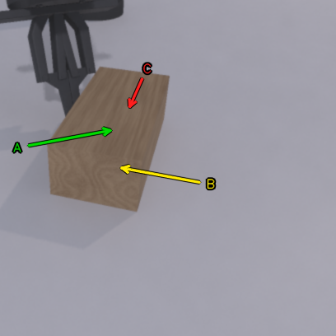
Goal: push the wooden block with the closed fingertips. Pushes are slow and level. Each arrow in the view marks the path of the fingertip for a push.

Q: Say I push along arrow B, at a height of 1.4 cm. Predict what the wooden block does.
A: It slides, and turns clockwise by about 30° (seen from above).

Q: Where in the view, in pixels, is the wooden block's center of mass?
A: (115, 129)

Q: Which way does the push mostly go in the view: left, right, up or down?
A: left

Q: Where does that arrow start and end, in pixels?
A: From (199, 182) to (122, 168)
